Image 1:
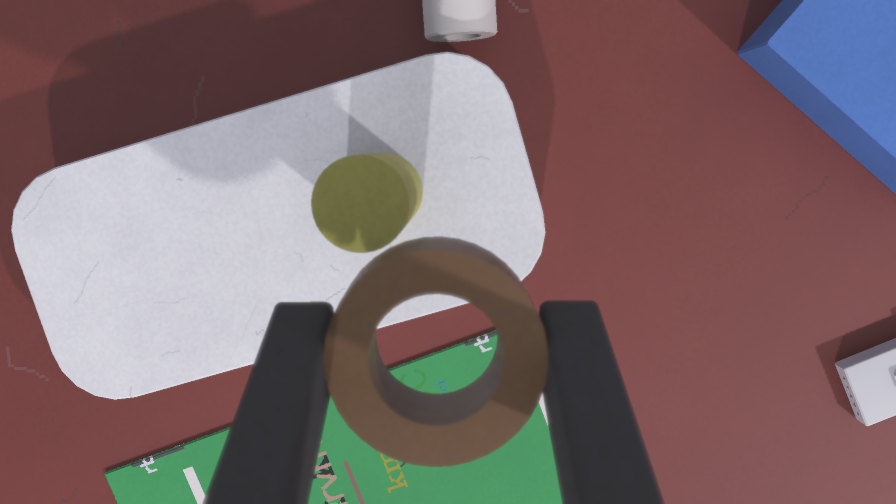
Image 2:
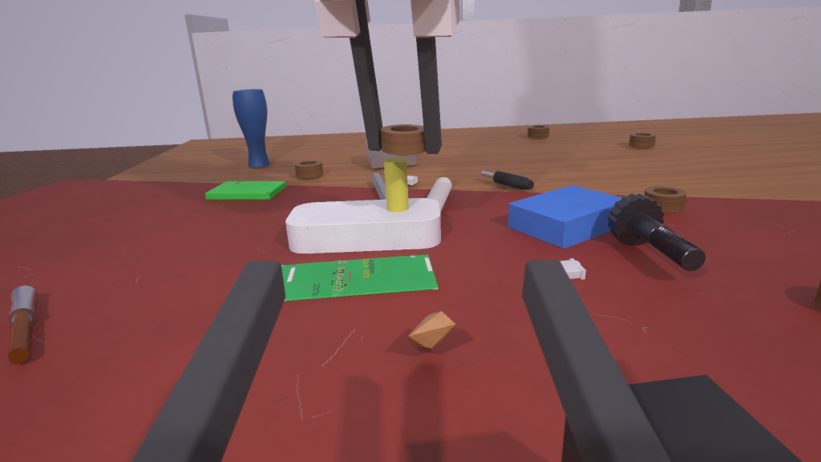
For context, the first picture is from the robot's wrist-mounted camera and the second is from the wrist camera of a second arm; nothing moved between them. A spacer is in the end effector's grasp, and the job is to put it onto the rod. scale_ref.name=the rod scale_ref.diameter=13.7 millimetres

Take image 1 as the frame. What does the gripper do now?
Swing the spacer's tail end 2 degrees left, pivoting on its leading end. Shift the spacer 11.1 mm left and 16.1 mm up in the image. Then slide it straight on.
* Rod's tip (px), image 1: [360, 204]
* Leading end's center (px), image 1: [436, 335]
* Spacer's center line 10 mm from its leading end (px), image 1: [436, 357]
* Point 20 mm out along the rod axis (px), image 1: [335, 216]
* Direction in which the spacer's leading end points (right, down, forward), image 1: [0.00, -0.15, 0.99]
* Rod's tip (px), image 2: [395, 160]
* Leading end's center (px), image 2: [404, 149]
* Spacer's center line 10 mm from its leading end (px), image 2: [404, 131]
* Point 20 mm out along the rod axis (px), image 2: [393, 126]
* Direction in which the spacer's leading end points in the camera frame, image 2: [0.01, 0.92, 0.39]
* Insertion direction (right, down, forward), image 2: [0.04, 0.93, 0.36]
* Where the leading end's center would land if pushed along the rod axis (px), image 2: [405, 167]
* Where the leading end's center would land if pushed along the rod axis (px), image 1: [440, 318]
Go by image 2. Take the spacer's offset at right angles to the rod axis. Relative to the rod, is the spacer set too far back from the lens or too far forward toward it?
Too far forward toward the lens, 18.7 mm.
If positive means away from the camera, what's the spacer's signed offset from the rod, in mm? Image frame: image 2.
-18.7 mm
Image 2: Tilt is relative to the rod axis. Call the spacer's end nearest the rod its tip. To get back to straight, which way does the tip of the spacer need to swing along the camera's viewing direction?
Toward the camera
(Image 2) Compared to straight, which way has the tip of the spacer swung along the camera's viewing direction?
Away from the camera
